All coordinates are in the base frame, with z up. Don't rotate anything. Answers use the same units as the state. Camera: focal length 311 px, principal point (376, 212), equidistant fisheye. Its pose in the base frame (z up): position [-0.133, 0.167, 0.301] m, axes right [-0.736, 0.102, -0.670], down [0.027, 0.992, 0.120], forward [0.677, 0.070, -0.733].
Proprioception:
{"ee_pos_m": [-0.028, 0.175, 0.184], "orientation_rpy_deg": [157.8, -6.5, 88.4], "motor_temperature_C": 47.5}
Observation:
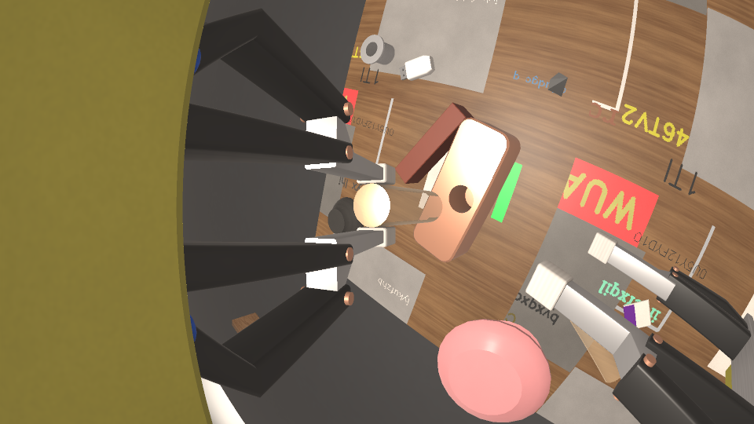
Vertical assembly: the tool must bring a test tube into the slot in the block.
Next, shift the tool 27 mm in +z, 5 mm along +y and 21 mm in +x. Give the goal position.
[-0.007, 0.180, 0.211]
